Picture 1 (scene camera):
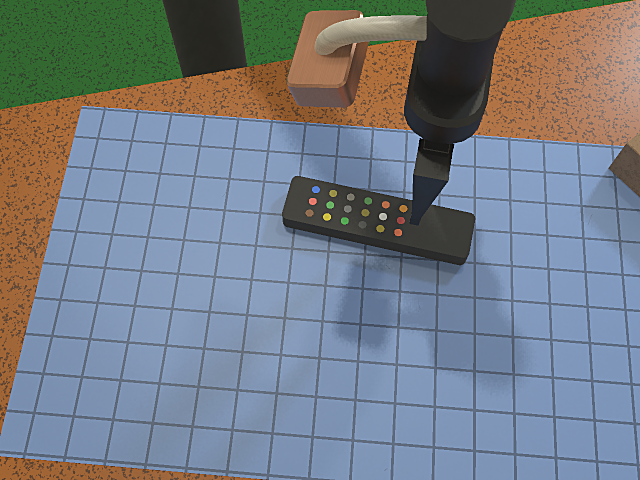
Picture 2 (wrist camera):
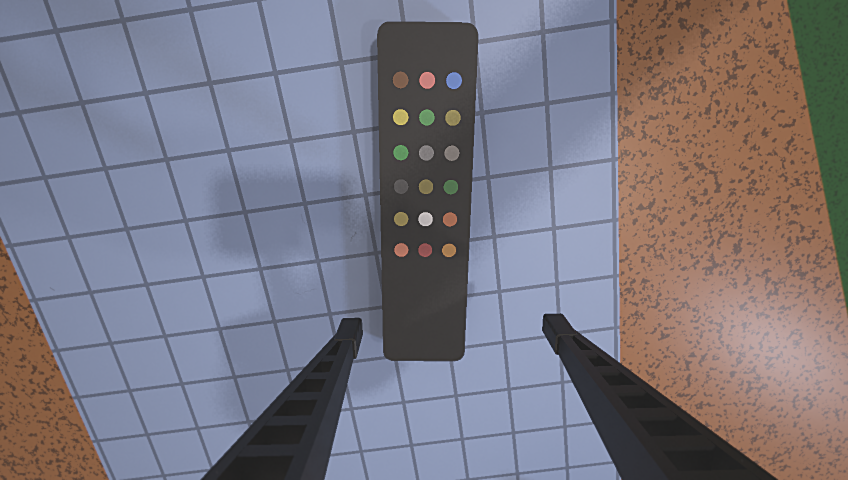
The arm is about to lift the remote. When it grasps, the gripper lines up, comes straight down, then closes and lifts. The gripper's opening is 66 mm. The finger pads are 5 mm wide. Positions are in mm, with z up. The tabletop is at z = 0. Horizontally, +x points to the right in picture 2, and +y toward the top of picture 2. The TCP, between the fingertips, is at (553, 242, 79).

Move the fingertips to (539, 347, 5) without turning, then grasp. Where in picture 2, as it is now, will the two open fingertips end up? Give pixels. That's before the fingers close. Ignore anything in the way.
(345, 48) and (485, 45)

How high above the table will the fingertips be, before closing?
5 mm

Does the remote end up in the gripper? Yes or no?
Yes
